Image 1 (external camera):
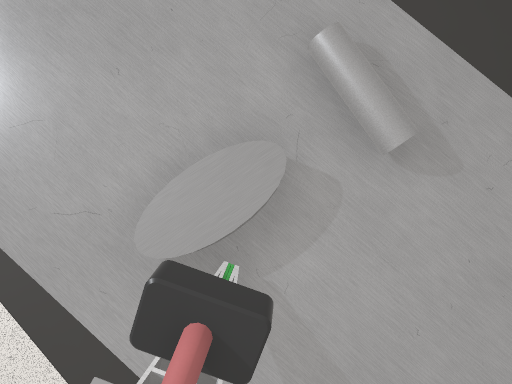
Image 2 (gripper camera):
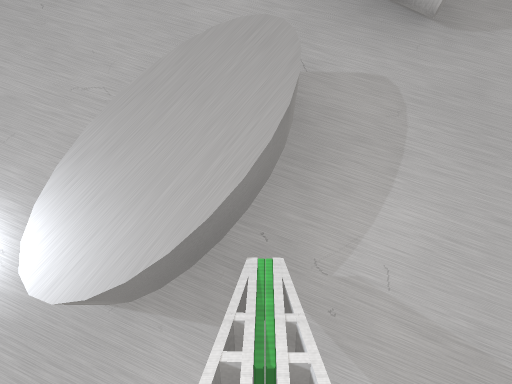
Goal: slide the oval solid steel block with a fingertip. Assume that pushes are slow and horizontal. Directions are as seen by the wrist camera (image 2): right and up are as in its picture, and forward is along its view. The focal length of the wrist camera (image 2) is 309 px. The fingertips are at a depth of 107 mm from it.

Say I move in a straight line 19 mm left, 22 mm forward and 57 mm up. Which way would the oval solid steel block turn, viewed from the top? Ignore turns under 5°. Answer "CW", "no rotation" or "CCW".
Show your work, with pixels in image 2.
The push goes from (265, 272) to (217, 122).
In image 2, it goes mostly up.
The center of mass is at (187, 155).
The push's line passes right of the center of mass.
Pushing up, right of the center of mass, turns it counterclockwise.
Answer: CCW
